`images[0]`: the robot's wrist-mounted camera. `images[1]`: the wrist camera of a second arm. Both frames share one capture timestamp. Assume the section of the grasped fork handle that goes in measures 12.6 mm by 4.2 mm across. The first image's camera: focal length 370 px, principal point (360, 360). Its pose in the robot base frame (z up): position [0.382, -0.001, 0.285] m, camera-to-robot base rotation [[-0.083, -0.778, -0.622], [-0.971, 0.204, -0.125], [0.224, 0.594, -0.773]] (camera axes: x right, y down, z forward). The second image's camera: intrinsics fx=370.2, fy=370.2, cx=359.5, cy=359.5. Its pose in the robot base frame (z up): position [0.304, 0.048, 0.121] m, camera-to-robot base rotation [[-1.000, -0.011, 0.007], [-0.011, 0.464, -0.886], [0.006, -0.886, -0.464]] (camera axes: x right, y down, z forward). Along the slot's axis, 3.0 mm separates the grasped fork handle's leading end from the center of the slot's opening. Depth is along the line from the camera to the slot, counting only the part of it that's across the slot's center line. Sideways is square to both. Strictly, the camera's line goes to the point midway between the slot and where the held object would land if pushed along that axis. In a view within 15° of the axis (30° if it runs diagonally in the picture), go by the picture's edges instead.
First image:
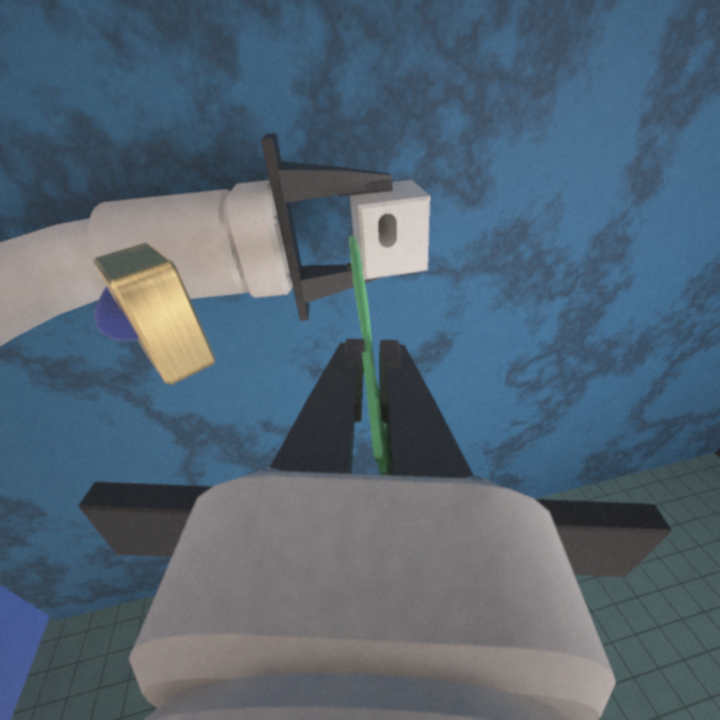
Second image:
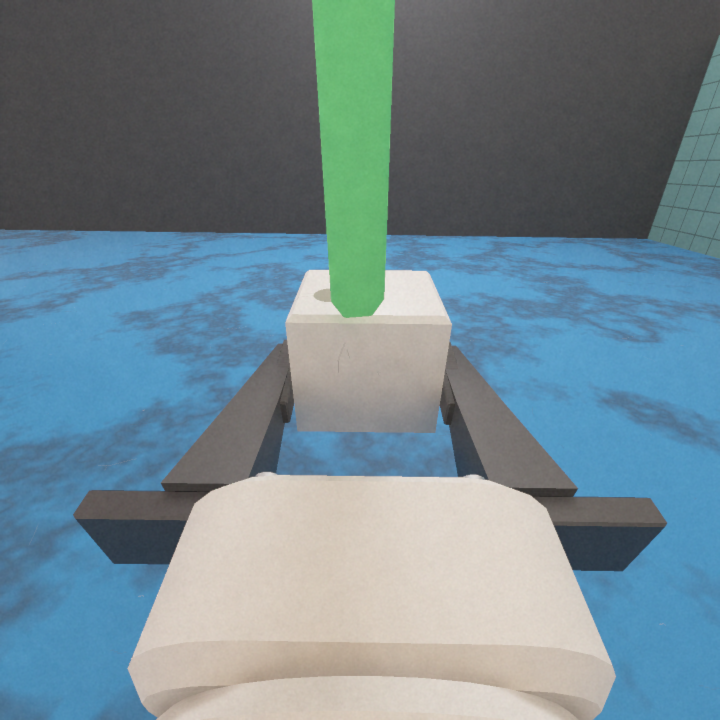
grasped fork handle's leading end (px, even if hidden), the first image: (354, 244)
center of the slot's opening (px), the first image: (387, 231)
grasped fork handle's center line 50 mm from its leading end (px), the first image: (359, 285)
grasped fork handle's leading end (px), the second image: (358, 314)
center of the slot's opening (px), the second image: (346, 295)
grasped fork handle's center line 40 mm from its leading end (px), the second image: (355, 115)
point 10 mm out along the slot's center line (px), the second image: (345, 260)
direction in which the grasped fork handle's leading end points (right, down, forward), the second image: [0.01, 0.80, 0.60]
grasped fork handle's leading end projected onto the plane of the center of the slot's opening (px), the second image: (358, 325)
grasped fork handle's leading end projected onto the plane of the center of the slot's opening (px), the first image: (353, 242)
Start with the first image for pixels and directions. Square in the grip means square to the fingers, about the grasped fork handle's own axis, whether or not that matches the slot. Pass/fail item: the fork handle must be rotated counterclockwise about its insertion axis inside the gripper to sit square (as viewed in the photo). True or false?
False
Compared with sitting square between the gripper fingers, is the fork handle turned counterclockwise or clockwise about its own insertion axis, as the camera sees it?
Counterclockwise
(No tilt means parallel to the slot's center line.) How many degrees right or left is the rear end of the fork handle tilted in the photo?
4.3° left.
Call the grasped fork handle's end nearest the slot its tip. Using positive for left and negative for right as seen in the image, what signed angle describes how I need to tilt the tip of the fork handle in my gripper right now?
4.3°
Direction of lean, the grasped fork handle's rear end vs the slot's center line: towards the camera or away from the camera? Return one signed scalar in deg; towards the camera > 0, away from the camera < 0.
2.6
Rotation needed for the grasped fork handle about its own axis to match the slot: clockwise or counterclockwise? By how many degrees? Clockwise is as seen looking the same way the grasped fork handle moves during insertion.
clockwise, 8.5°
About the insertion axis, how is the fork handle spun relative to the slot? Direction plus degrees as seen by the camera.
CCW 8.5°
